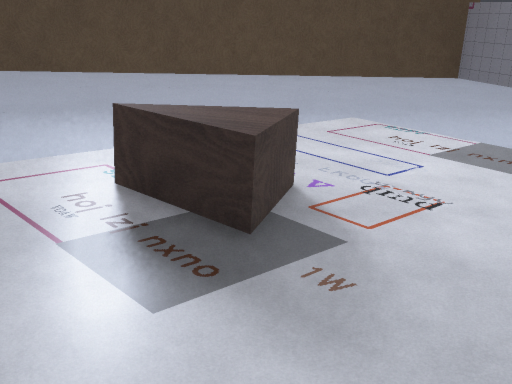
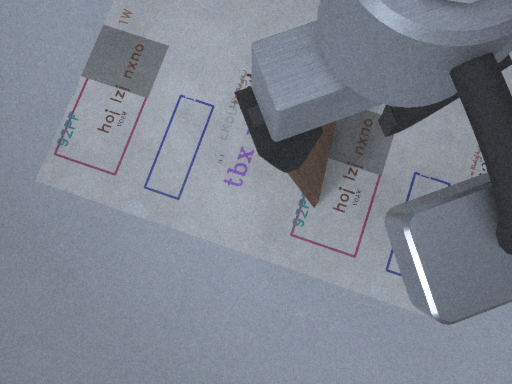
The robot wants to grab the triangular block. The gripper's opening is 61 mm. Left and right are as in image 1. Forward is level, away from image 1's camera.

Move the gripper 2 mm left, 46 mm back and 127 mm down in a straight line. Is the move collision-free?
No
